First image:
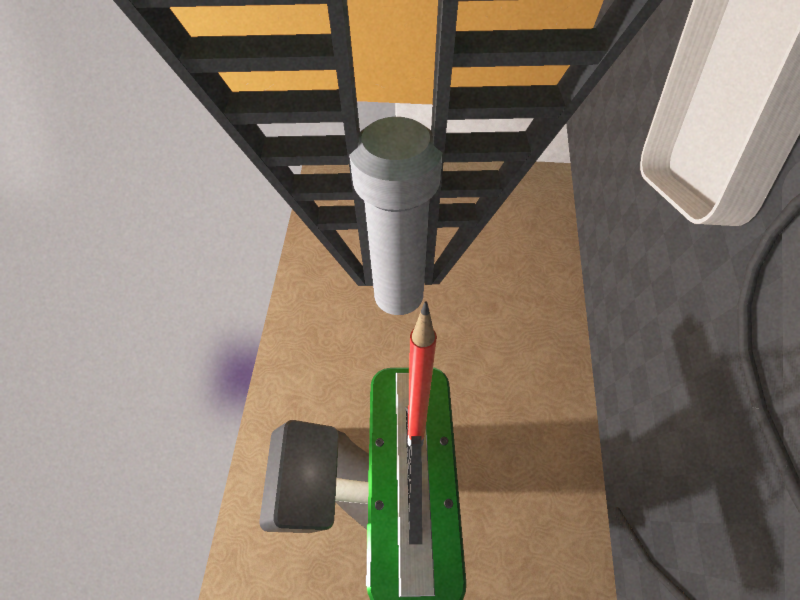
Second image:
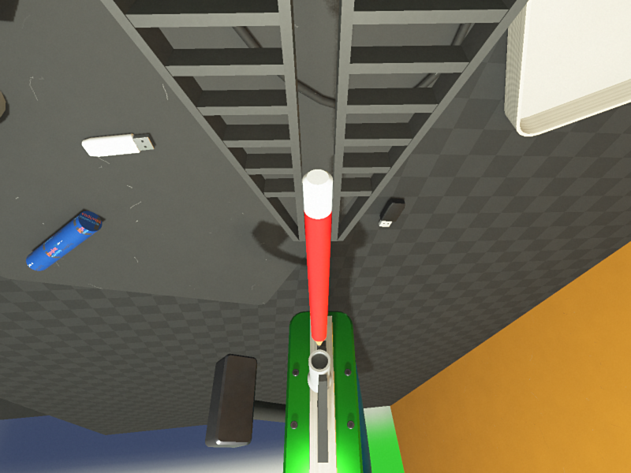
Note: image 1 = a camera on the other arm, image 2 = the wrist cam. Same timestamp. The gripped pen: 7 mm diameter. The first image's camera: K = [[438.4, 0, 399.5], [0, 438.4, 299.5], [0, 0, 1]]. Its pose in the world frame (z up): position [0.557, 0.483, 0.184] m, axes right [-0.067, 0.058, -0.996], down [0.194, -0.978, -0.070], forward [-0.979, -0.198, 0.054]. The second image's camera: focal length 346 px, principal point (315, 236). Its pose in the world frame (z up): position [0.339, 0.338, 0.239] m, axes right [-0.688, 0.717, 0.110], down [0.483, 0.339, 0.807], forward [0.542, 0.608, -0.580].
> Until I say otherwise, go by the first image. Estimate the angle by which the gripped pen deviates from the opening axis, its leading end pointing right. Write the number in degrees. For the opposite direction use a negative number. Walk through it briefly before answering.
Leading end at (425, 302)
50 mm back along its center line: (419, 385)
If it were straight, that would be at (419, 385)
The difference has a component of 0.0 px left
At about 3.08 px/mm, that's 0.0 / 3.08 = 0.0 mm
Its back end leans asin(0.0 / 50) = 0° that way
Final answer: 0
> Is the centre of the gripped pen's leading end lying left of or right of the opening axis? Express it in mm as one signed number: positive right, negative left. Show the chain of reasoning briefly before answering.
Leading end at (425, 302), opening at (399, 294)
Gap along the axis ≈ 3.4 mm
Pushed straight in, it lands at (426, 294)
Its miss has a component of 27.5 px right
Scale that way ≈ 4.48 px/mm
Offset = 27.5 / 4.48 = 6.1 mm
Final answer: +6.1
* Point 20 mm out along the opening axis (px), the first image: (399, 336)
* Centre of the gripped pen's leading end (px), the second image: (319, 346)
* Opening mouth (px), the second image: (319, 360)
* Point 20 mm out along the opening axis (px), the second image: (319, 347)
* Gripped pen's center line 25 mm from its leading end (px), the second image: (319, 327)
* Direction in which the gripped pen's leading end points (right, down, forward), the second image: [0.01, 0.59, 0.81]
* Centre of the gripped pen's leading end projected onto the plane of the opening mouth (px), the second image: (319, 348)
